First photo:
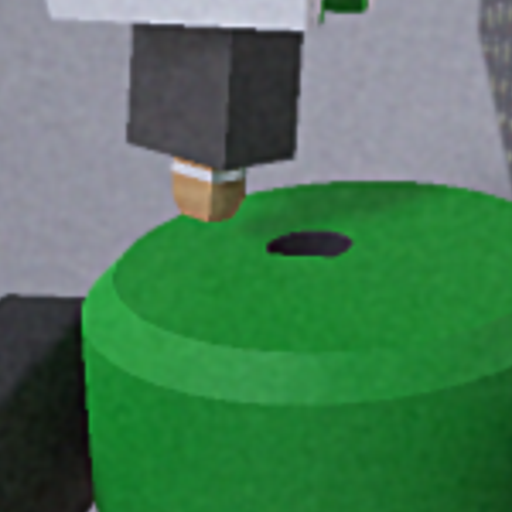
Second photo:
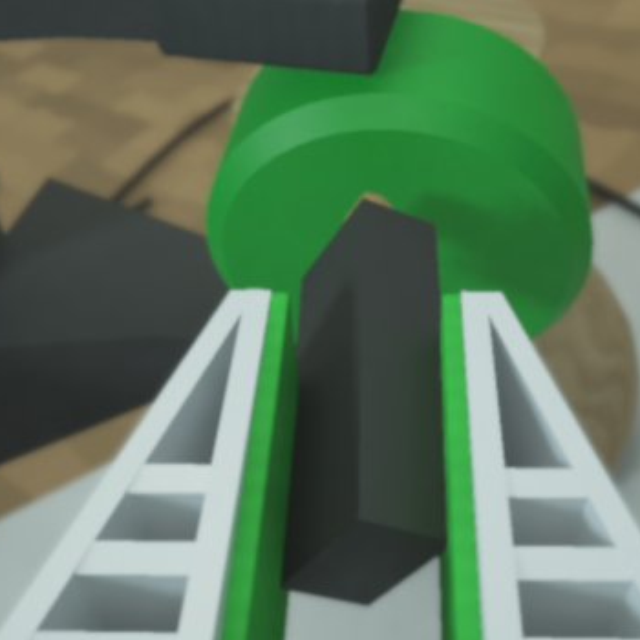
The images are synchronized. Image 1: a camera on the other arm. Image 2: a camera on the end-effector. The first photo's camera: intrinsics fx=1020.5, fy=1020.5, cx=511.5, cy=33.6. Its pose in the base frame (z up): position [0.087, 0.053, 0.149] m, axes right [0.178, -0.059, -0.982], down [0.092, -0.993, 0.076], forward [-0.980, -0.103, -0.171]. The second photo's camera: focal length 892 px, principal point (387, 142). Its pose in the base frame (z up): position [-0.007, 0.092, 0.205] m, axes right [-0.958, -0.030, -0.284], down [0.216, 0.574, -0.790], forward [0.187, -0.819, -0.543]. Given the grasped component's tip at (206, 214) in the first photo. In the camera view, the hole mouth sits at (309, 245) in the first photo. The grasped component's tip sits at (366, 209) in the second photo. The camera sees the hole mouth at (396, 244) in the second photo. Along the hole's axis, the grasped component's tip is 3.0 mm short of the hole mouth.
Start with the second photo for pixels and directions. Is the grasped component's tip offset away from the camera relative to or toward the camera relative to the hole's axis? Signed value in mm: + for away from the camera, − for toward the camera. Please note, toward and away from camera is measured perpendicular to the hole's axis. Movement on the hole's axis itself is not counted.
-7

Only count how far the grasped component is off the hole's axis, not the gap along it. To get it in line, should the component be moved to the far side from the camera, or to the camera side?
To the far side from the camera, 7 mm.

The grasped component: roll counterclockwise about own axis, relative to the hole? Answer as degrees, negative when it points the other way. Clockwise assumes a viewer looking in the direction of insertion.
-30.2

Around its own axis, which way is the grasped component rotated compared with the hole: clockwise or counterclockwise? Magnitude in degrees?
30.2 deg clockwise

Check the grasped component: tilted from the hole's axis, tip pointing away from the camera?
no

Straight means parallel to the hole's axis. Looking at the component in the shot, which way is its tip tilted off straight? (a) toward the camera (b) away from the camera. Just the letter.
a

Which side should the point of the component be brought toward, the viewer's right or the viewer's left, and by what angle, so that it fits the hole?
The viewer's right, 6.1°

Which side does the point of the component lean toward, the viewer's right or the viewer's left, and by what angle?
The viewer's left, 6.1°
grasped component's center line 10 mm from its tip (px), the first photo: (214, 81)
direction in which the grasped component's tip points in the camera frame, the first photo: [-0.08, 0.99, 0.08]
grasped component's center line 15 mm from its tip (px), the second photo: (365, 358)
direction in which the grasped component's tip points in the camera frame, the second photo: [-0.01, -0.68, 0.73]
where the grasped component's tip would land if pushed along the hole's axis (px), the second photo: (370, 186)
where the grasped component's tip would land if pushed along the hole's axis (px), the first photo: (208, 252)

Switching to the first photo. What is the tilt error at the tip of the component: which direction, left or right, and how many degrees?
Left, 5.4°
